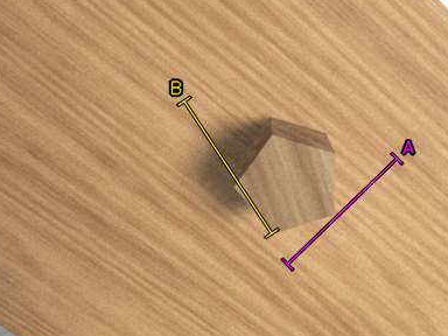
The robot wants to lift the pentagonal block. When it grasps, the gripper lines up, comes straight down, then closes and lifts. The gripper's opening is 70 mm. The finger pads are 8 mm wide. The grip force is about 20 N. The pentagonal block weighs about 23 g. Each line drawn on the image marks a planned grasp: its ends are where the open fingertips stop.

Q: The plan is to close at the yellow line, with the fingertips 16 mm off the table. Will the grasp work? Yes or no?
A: No
